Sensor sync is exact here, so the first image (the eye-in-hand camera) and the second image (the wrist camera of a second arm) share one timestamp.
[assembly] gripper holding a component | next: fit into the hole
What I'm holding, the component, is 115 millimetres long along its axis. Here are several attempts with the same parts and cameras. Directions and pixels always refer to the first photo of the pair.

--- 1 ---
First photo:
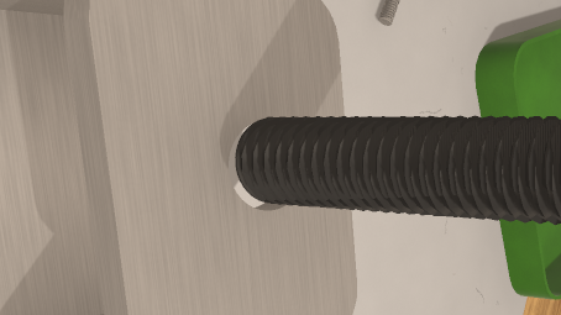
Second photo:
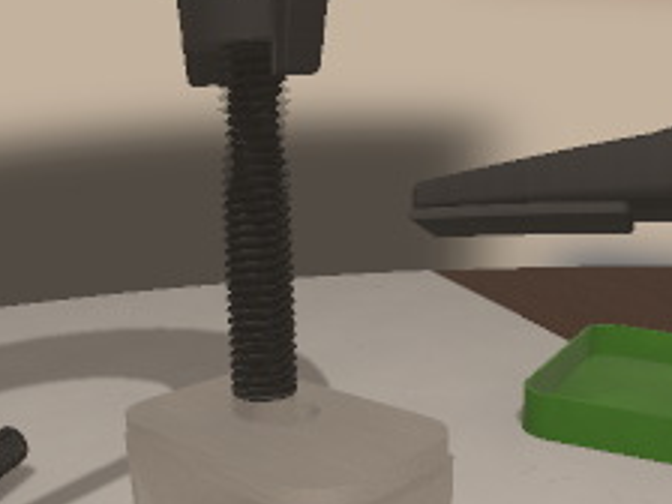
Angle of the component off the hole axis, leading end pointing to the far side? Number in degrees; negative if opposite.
0
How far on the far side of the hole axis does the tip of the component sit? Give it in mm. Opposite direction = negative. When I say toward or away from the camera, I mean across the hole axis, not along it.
-6

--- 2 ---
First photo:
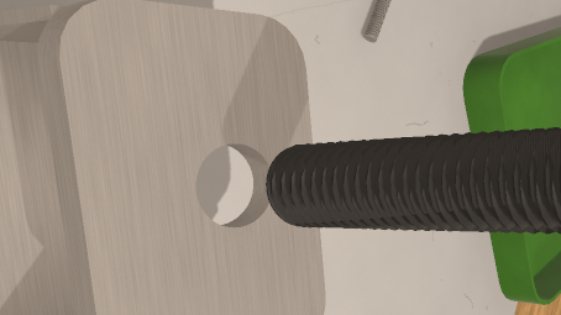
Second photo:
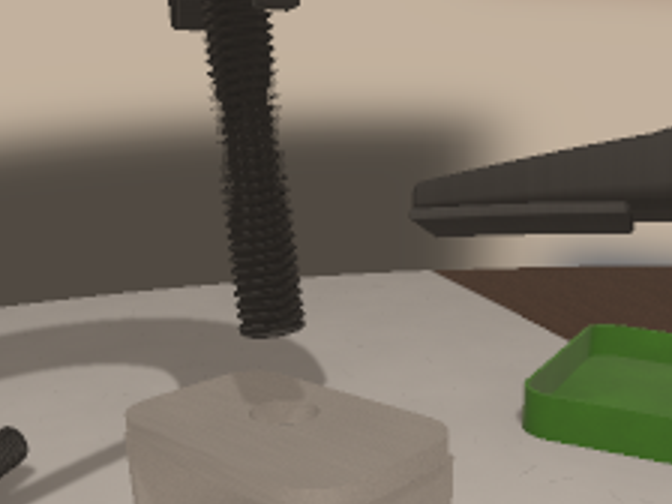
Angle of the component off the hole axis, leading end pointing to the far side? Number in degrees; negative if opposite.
4
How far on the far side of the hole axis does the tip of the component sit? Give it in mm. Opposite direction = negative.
-2

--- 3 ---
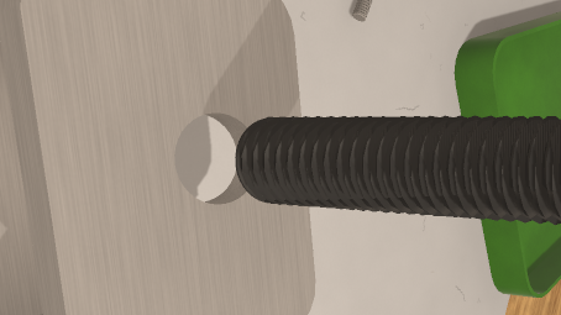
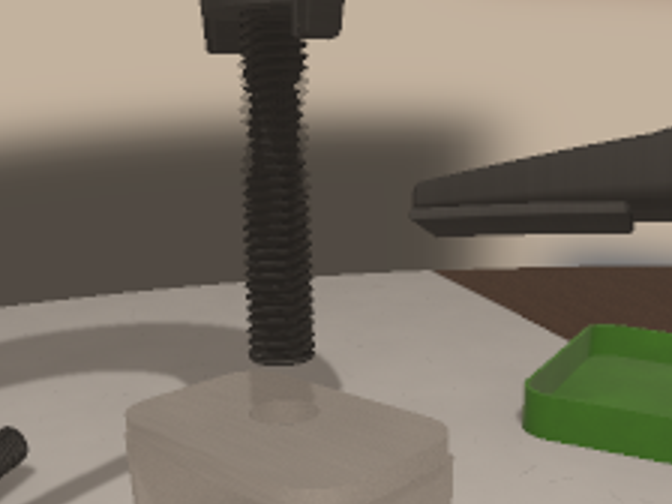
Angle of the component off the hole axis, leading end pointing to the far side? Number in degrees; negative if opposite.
0
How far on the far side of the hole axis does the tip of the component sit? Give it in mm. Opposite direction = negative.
0

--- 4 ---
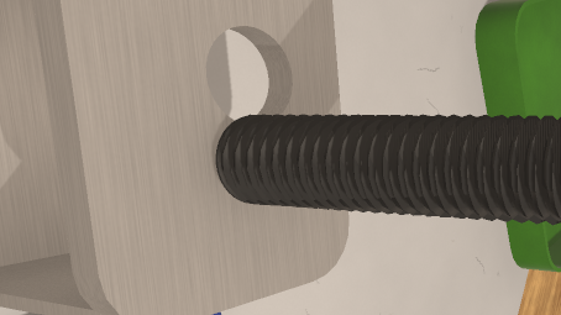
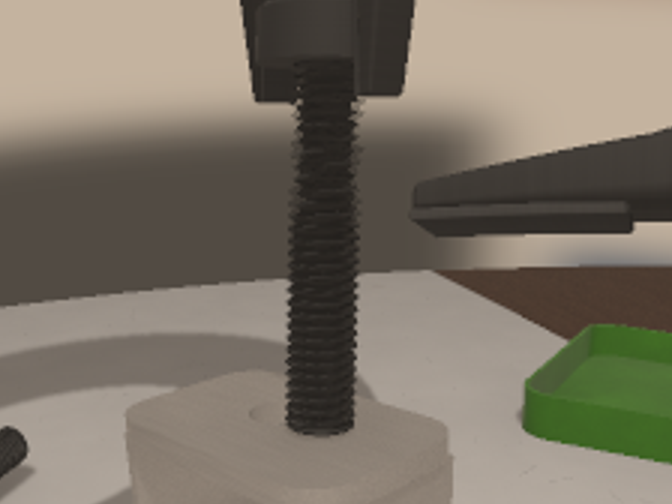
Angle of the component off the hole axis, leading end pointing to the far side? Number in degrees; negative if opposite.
-3

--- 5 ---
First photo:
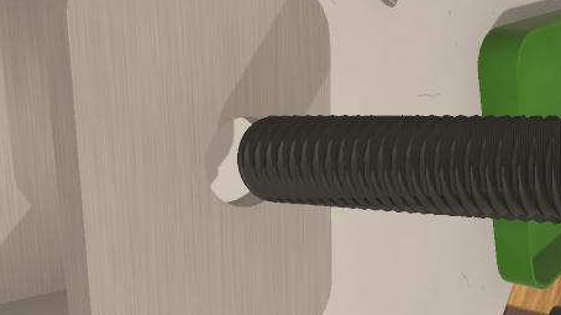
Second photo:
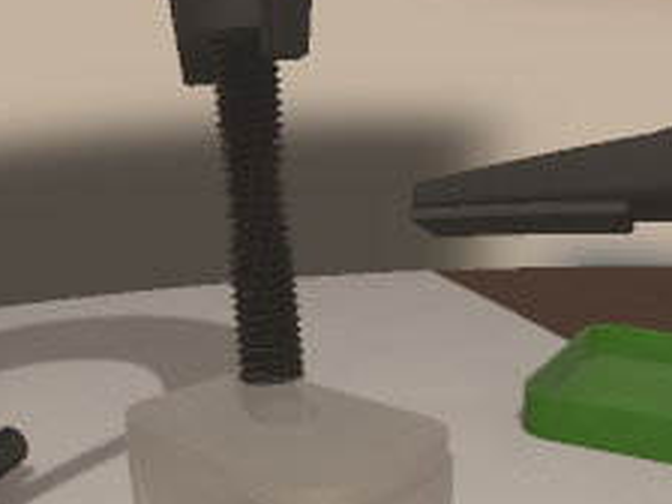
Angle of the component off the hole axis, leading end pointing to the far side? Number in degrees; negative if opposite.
1
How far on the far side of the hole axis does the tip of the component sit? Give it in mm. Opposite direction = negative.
-2
